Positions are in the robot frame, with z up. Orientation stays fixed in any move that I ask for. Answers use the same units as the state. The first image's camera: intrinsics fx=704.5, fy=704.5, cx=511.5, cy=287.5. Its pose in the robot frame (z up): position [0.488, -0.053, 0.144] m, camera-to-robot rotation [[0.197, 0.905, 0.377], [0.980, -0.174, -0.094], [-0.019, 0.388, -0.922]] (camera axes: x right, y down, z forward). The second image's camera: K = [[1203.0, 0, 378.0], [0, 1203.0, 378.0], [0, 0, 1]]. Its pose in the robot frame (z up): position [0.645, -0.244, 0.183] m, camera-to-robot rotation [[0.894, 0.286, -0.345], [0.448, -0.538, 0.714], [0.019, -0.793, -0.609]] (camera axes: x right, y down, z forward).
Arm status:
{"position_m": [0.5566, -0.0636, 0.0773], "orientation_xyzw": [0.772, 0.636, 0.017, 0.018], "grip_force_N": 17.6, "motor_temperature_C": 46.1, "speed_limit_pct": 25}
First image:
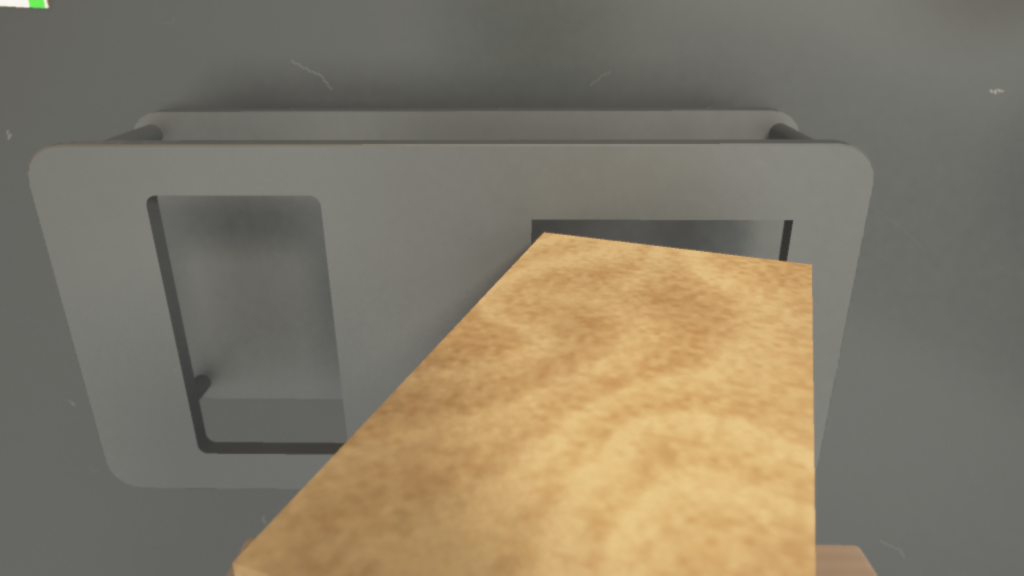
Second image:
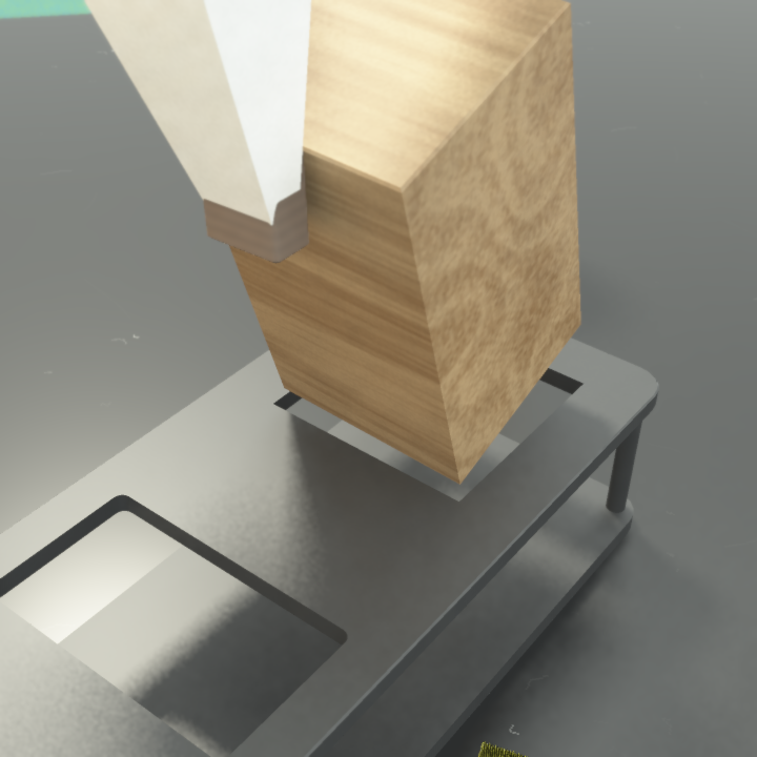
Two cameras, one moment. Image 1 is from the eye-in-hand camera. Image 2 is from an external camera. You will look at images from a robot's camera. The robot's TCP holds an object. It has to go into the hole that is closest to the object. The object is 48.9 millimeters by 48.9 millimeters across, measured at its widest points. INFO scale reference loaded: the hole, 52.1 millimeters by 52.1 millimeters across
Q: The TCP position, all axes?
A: [0.5566, -0.0636, 0.0773]

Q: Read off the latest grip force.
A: 17.6 N
